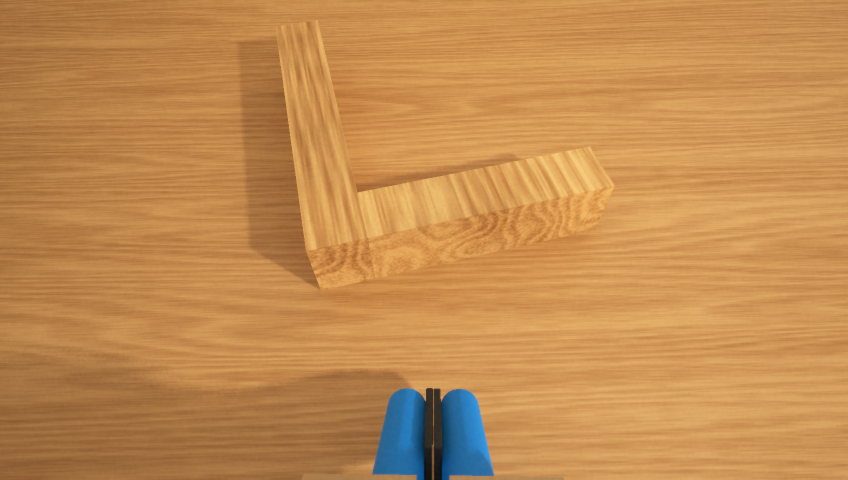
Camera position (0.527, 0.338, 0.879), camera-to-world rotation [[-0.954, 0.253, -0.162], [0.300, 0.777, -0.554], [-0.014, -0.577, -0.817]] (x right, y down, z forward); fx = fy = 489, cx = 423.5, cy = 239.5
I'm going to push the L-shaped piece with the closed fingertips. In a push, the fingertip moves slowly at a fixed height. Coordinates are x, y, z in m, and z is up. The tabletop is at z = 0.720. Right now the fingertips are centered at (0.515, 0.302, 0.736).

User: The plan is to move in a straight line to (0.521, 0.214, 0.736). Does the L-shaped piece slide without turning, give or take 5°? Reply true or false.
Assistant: false

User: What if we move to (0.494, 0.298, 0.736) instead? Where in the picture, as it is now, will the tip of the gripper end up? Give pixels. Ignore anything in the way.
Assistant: (495, 384)

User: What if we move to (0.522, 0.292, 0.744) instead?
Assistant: (396, 384)
